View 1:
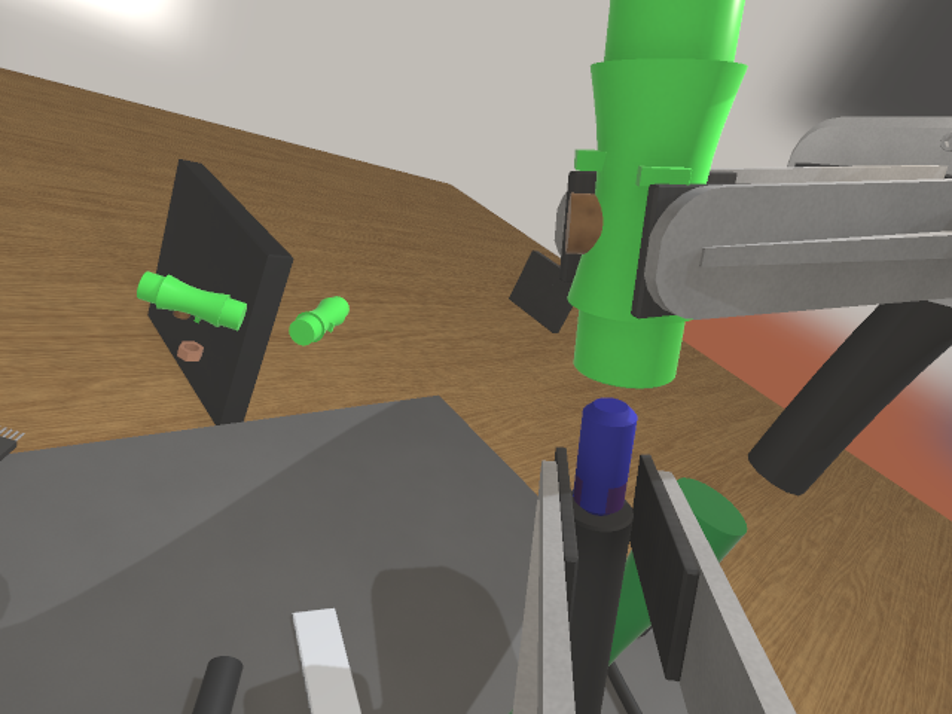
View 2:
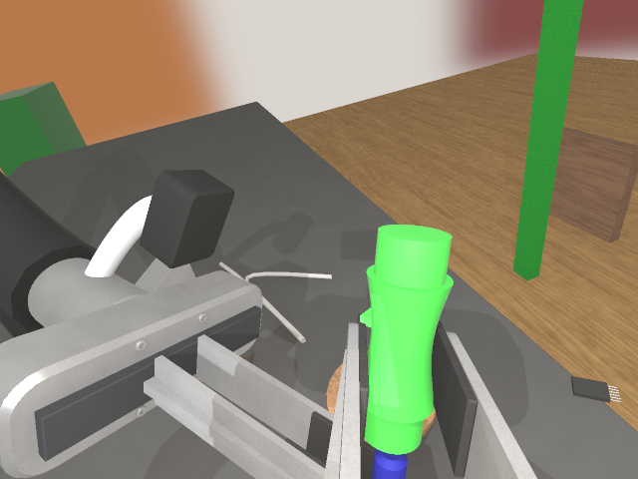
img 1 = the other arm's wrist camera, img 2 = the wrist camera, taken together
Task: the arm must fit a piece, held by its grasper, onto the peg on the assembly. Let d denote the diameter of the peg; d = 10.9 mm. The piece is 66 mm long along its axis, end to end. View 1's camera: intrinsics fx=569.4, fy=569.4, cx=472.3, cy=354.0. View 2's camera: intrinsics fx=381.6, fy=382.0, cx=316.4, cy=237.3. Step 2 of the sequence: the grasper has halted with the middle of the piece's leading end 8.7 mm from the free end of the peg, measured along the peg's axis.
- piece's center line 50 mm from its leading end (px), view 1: (663, 86)
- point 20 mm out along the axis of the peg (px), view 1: (623, 311)
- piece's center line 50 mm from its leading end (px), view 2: (407, 284)
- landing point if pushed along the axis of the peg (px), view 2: (387, 453)
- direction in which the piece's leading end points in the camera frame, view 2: [-0.05, 0.97, 0.25]
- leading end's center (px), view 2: (390, 430)
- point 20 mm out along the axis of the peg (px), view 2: (397, 399)
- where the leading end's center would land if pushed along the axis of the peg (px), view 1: (617, 407)
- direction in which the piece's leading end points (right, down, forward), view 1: [-0.03, 0.93, 0.37]
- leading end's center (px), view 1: (623, 368)
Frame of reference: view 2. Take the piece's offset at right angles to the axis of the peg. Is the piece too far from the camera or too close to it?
Too close to the camera, by 1 mm.
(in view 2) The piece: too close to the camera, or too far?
Too close
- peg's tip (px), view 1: (611, 405)
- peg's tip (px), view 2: (391, 452)
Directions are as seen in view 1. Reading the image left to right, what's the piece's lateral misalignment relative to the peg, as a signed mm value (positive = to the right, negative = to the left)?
+1 mm
